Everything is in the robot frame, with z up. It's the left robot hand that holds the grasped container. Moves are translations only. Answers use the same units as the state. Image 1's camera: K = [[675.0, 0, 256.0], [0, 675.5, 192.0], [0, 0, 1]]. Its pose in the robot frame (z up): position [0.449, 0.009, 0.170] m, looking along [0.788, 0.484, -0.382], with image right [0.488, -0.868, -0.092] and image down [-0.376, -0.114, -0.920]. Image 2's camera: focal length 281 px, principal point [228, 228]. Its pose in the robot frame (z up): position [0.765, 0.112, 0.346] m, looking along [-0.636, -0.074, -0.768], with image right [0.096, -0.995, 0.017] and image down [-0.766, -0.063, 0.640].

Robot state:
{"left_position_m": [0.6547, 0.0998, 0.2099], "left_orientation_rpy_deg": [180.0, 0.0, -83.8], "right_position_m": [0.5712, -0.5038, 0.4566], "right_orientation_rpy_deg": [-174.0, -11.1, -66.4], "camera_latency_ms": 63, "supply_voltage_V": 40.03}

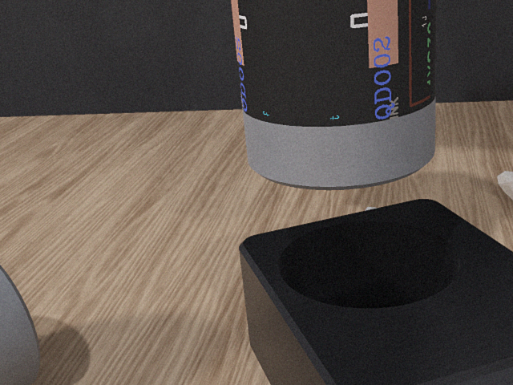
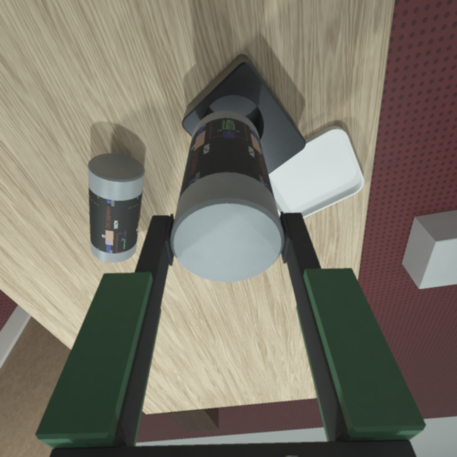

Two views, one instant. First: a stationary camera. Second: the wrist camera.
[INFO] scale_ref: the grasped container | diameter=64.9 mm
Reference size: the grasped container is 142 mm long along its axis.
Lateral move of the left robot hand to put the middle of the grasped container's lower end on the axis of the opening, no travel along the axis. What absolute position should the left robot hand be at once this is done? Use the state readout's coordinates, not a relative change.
[0.6565, 0.0916, 0.2099]

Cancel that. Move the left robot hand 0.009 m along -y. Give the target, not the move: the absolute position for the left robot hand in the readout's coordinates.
[0.6547, 0.0908, 0.2099]
